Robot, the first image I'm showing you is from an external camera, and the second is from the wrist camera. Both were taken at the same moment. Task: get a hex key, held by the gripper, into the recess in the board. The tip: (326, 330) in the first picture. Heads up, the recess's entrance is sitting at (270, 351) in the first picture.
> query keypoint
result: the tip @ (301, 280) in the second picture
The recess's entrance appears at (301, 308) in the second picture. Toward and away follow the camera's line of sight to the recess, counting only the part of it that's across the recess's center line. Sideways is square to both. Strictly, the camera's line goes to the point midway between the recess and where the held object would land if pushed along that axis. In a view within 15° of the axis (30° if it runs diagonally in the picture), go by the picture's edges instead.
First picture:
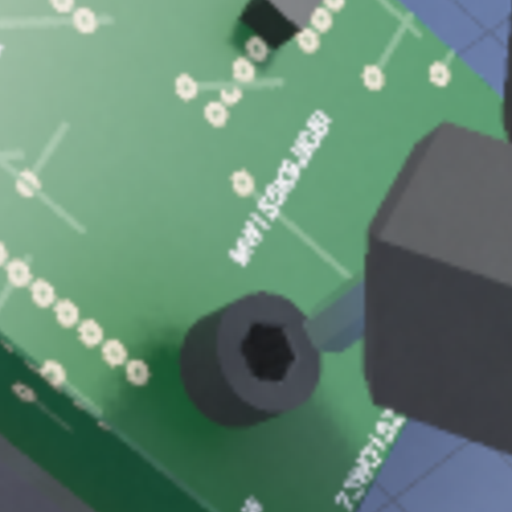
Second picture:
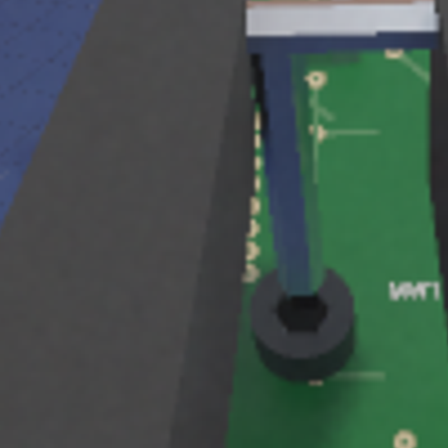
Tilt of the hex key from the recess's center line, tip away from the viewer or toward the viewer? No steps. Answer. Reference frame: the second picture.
Toward
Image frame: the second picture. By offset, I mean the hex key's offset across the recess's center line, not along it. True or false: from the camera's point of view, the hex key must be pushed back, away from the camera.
True
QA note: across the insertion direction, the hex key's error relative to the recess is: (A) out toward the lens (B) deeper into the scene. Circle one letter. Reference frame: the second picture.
A
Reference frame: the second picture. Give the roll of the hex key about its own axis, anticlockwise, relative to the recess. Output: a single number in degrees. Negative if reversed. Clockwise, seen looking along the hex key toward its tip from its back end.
0
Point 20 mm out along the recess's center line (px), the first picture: (408, 287)
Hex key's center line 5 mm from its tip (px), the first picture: (354, 309)
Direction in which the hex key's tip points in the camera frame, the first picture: [-0.38, 0.20, 0.91]
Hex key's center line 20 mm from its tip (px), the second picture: (287, 147)
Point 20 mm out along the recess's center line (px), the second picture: (288, 209)
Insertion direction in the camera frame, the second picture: [0.05, 0.58, 0.81]
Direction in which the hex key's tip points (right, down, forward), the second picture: [0.05, 0.68, 0.73]
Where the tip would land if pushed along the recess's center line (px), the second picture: (306, 314)
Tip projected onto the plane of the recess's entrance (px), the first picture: (277, 352)
